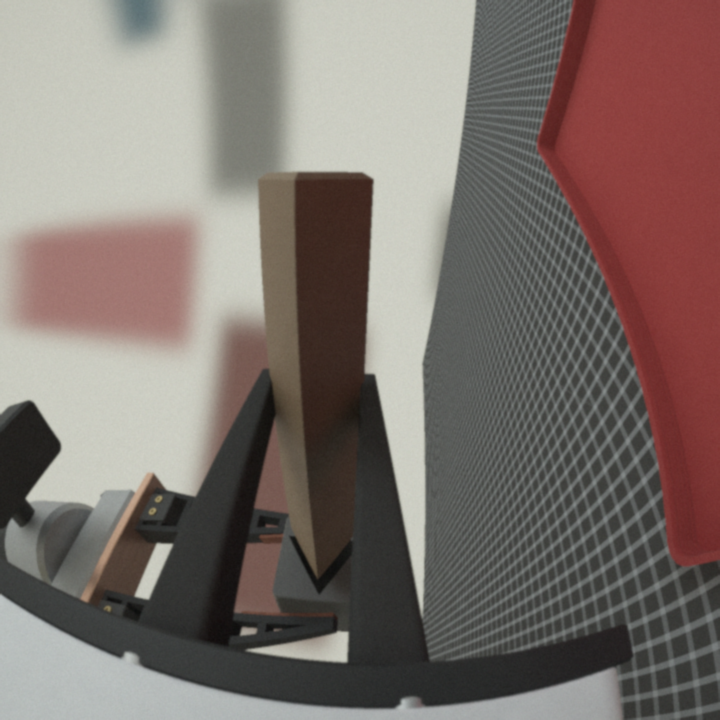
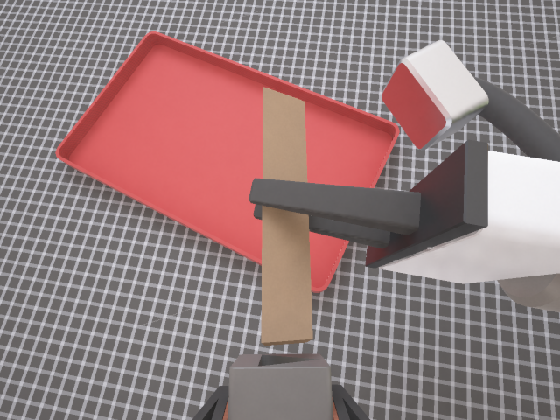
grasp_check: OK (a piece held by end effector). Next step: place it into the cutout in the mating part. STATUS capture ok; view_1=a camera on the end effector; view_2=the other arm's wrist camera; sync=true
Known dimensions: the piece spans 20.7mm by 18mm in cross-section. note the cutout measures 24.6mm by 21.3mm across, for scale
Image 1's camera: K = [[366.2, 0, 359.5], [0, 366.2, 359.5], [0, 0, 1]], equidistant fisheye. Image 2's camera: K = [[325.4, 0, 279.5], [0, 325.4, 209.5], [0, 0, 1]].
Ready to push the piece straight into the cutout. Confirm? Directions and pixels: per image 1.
Yes. It's lined up and straight, so slide it straight in.
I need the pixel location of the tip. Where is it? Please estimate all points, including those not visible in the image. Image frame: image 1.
(321, 547)
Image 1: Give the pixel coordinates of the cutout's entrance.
(323, 556)
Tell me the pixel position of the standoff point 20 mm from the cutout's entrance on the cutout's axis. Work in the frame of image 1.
(320, 521)
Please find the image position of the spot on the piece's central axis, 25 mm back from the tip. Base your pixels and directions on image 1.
(318, 498)
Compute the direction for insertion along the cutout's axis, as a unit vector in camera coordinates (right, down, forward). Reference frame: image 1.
[-0.04, 0.87, 0.49]
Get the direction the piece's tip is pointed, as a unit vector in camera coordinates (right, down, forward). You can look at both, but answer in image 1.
[-0.04, 0.87, 0.49]
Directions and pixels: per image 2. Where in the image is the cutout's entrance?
(280, 359)
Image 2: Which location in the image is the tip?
(279, 342)
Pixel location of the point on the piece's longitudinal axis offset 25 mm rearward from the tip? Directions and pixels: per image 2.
(278, 272)
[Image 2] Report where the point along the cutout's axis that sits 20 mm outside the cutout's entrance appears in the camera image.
(279, 301)
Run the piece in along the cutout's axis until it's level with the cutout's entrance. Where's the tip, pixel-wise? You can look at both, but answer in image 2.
(279, 359)
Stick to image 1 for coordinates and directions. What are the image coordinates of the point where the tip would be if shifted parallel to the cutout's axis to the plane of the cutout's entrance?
(322, 556)
